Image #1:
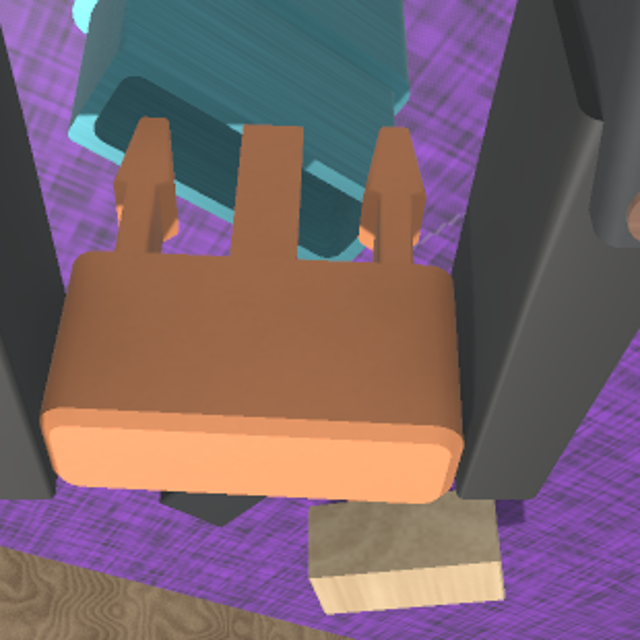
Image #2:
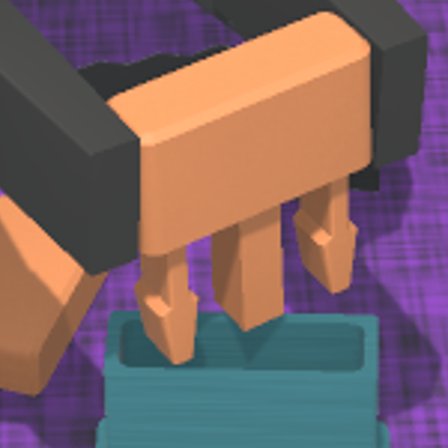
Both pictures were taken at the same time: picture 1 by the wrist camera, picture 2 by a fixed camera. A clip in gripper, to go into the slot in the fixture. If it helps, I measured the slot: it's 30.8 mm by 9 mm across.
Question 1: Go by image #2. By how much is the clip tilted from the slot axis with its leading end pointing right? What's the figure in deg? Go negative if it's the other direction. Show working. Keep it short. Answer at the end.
Leading end at (248, 309)
30 mm back along its center line: (240, 123)
If it were straight, that would be at (248, 123)
The difference has a component of 8.7 px left
At about 8.31 px/mm, that's 8.7 / 8.31 = 1.0 mm
Its tail end leans asin(1.0 / 30) = 2° that way, so its leading end points right
Final answer: +2

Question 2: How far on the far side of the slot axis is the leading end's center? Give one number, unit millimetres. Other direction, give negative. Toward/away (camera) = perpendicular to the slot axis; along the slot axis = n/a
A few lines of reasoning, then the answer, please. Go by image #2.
Image #2: leading end at (248, 309), slot at (242, 345)
Image #1: leading end at (273, 153), slot at (239, 175)
Let g be the gap along the axis, d the offset away from image #2's camera, and s the offset to the right in image #2
s ≈ 0.8 mm
In image #2 it looks 4.6 mm out along the axis: 0.74 g + 0.68 d = 4.6
In image #1 it looks -2.3 mm out along the axis: 0.65 g - 0.66 d + 0.37 s = -2.3
Solving: g = 1.4 mm, d = 5.3 mm
Final answer: +5.3

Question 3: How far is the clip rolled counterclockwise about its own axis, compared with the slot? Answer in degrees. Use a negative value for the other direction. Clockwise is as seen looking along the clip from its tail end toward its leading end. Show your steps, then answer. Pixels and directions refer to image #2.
Across its leading end, its midline runs from (159, 349) to (335, 270)
Matched to the slot, that would run from (144, 309) to (352, 308)
So it's rolled about 34° counterclockwise
Final answer: +34

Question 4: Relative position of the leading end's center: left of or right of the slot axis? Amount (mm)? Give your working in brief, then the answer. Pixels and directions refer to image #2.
Leading end at (248, 309), slot at (242, 345)
Gap along the axis ≈ 1.4 mm
Pushed straight in, it lands at (248, 317)
Its miss has a component of 6.3 px right
Scale that way ≈ 7.94 px/mm
Offset = 6.3 / 7.94 = 0.8 mm
Final answer: right, 0.8 mm

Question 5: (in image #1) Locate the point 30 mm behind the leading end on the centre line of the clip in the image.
(254, 388)

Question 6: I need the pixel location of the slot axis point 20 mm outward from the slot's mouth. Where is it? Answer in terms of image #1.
(231, 320)

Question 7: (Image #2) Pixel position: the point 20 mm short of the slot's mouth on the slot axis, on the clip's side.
(242, 223)

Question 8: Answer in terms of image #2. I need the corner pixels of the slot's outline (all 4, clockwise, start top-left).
(121, 318), (365, 323), (365, 371), (117, 367)

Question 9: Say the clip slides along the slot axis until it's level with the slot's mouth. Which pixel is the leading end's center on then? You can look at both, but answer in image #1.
(273, 144)
